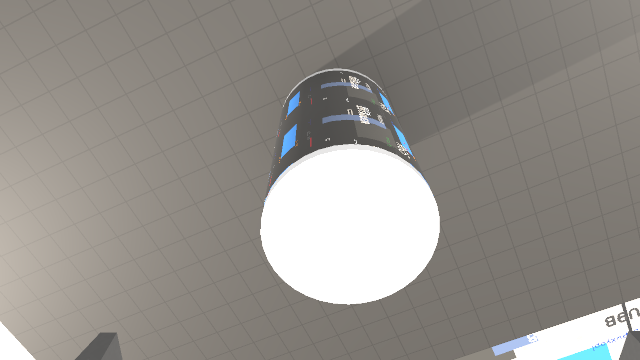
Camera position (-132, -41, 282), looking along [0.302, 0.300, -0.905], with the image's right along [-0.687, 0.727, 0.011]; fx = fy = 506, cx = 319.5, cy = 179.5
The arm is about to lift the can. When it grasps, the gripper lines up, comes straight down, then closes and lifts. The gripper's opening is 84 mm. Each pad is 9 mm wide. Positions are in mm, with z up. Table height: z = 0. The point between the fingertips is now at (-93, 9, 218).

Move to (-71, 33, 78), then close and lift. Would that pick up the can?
Yes

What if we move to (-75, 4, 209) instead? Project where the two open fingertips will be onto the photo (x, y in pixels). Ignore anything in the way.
(62, 358) and (498, 356)

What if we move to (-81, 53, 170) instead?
(283, 331) and (575, 330)
